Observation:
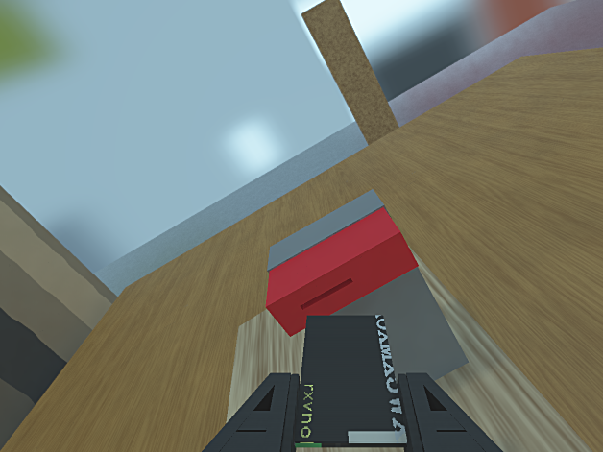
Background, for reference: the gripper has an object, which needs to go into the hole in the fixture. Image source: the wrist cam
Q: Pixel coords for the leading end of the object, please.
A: (344, 317)
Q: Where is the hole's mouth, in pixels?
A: (326, 294)
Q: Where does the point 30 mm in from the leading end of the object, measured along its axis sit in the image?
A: (350, 433)
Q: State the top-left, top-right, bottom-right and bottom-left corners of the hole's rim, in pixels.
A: (299, 306), (350, 277), (353, 282), (302, 309)
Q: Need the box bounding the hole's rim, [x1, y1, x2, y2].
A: [299, 277, 353, 309]
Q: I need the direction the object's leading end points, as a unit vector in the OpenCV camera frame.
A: [0.00, -0.36, 0.93]
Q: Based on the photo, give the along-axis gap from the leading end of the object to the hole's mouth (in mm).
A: 27.2 mm
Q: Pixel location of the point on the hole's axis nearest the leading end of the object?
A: (336, 352)
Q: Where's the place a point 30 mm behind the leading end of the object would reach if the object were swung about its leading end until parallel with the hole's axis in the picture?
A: (369, 425)
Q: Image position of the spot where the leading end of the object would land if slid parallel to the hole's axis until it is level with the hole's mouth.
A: (333, 264)
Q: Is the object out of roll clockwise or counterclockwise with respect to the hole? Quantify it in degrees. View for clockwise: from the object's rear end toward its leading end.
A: clockwise, 28.3 deg
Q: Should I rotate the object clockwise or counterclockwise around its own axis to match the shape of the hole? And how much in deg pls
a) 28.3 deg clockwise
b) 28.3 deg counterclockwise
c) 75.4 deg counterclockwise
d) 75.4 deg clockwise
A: b
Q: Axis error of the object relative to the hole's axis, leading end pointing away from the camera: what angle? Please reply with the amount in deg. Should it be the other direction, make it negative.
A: -3.0
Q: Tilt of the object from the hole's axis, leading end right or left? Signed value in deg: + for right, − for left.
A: 8.4
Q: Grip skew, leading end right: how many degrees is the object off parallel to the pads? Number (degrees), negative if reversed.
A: 0.0
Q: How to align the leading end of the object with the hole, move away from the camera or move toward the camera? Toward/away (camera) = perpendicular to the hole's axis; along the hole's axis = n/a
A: away
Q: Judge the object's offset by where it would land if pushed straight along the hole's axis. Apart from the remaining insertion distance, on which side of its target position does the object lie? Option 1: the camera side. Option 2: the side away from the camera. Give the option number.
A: 1
